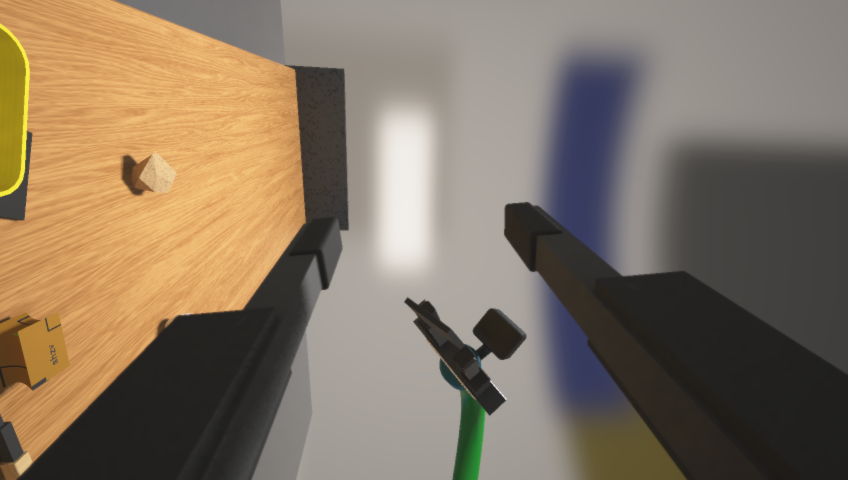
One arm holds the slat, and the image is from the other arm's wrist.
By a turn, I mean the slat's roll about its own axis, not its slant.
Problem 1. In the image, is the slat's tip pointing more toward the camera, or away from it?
Toward
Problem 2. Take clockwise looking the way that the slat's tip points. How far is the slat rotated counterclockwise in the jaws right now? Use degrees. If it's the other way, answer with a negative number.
-13
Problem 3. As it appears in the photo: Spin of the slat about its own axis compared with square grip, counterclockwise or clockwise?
Counterclockwise
